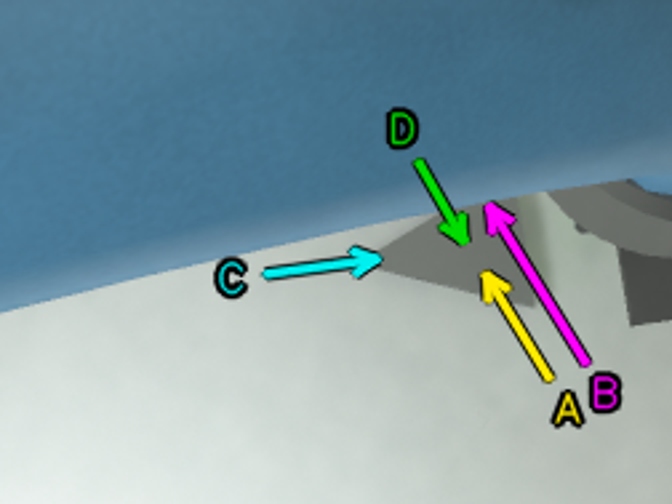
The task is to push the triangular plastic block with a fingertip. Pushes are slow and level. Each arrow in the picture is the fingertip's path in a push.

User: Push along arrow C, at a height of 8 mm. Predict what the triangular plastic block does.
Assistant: It slides along with almost no turn.

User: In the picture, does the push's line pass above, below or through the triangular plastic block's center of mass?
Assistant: Through it

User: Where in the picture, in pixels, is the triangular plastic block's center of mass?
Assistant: (468, 247)

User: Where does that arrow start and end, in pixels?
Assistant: From (267, 274) to (376, 259)
